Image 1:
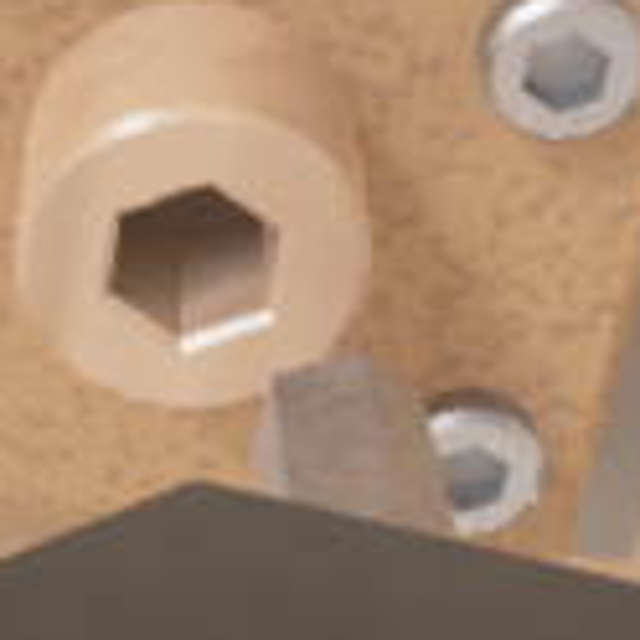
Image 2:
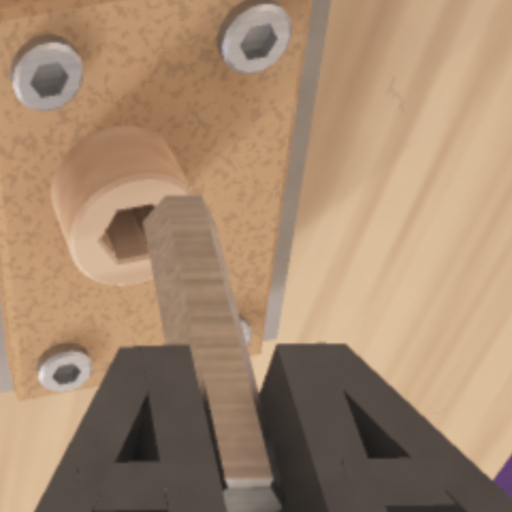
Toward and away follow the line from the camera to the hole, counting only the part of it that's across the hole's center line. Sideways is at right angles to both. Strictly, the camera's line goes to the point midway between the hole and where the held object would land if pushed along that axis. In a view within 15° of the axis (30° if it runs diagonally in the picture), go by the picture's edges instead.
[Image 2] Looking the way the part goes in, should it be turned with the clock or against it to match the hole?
Against it
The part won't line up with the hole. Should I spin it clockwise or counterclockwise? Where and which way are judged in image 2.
Spin it 5° counterclockwise.
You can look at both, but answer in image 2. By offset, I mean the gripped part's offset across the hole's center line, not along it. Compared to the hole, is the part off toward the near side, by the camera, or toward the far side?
Toward the near side, 3.9 mm.
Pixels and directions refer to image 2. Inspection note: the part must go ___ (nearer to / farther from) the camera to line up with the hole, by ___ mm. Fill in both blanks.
Farther from, 3.9 mm
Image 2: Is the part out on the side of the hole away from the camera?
No
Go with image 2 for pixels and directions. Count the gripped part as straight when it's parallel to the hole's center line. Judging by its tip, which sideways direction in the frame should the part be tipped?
Left
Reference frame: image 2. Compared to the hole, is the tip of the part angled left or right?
Right.
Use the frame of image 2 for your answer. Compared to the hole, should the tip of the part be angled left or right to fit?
Left.
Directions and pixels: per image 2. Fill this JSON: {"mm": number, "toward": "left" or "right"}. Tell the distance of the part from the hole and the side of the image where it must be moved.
{"mm": 3.8, "toward": "left"}
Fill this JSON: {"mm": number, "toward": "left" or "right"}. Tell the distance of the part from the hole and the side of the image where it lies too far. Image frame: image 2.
{"mm": 3.8, "toward": "right"}
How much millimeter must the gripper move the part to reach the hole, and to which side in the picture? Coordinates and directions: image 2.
3.8 mm to the left
